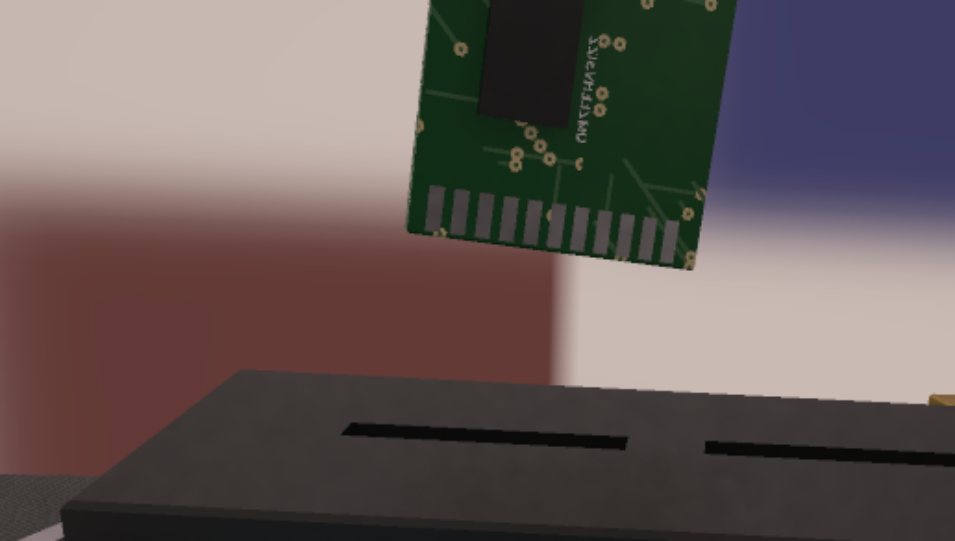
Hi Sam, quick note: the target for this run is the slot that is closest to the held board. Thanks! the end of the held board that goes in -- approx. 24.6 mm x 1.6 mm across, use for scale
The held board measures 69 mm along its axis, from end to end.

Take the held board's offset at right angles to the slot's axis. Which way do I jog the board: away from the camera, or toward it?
away
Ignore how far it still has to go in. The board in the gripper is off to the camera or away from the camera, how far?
To the camera, 7.8 mm.
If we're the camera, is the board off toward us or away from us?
toward us
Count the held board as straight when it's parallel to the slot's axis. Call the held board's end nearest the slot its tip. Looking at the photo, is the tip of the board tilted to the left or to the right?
To the left.
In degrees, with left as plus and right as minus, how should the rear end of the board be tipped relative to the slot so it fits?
+7°
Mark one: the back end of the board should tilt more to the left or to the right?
left
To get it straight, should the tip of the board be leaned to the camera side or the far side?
Lean it 6° to the far side.
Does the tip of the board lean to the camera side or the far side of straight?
It leans to the camera side, by 6°.
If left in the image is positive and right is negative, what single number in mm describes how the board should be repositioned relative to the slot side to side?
+6.0 mm
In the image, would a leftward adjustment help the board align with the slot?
Yes
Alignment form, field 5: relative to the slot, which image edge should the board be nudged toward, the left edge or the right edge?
Left edge
